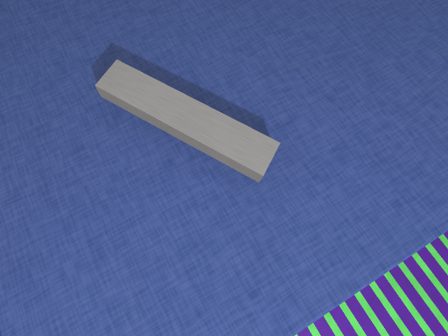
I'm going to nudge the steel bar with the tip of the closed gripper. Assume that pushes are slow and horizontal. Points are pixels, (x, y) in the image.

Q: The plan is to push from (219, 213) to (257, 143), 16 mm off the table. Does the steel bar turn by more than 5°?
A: Yes
